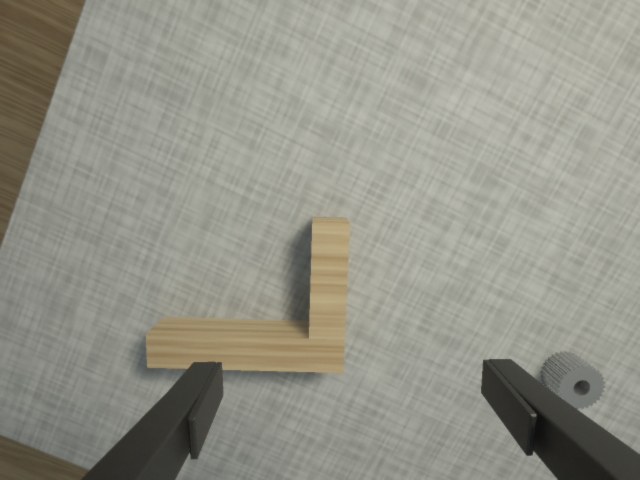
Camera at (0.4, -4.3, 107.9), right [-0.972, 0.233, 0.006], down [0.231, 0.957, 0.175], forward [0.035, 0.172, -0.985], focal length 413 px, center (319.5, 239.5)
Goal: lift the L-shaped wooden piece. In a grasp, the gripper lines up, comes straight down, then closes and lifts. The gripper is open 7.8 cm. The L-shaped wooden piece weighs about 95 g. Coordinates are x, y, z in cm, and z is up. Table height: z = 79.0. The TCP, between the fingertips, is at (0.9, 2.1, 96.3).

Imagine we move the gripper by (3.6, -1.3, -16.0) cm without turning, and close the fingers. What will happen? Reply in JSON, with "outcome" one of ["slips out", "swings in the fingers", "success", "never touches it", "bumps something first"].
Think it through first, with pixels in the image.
Open fingertips: (220, 254) and (334, 253)
Their height above the table: 1.3 cm
Way in: a finger hits the L-shaped wooden piece at (336, 266).
Answer: {"outcome": "bumps something first"}

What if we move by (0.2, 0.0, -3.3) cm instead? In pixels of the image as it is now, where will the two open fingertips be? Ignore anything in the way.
(238, 335) and (443, 333)
